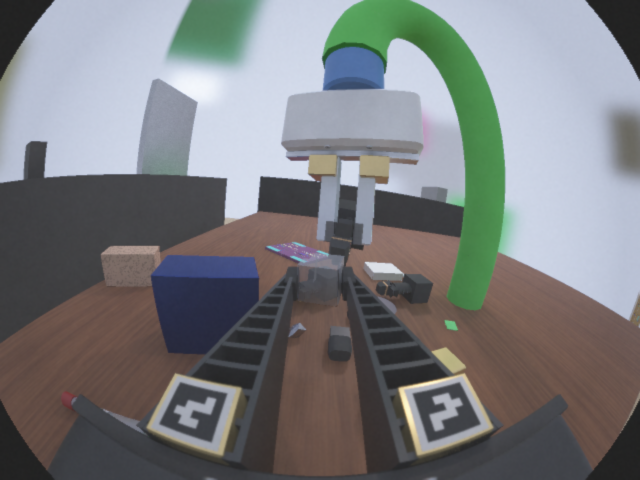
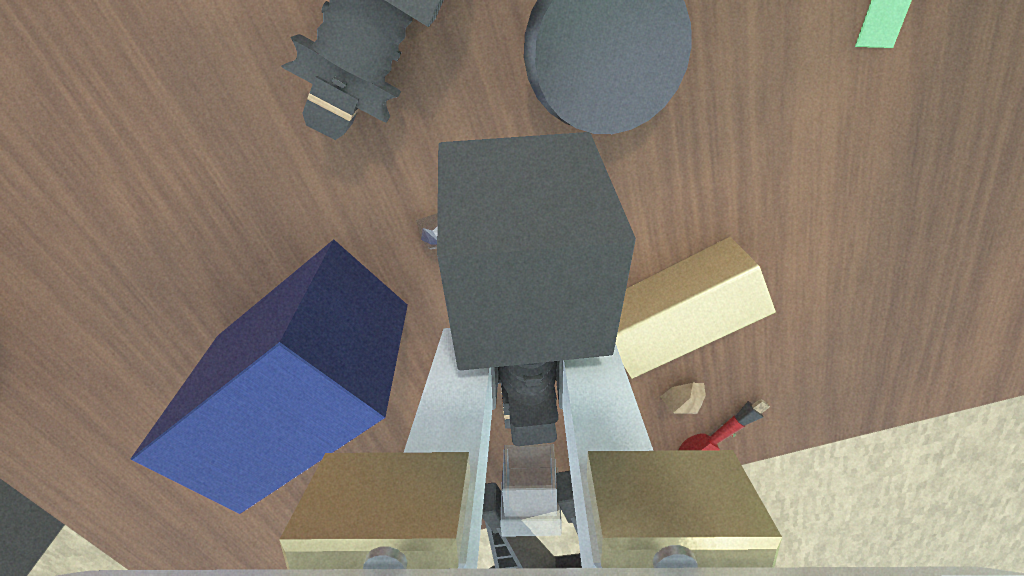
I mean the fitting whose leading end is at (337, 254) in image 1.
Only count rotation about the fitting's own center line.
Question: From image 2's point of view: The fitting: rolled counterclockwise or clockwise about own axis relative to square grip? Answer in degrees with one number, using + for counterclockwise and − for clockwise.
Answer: 6

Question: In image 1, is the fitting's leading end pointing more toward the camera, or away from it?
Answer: toward

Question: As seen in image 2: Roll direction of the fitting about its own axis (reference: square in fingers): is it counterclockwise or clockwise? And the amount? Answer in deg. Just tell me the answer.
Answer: counterclockwise, 6°
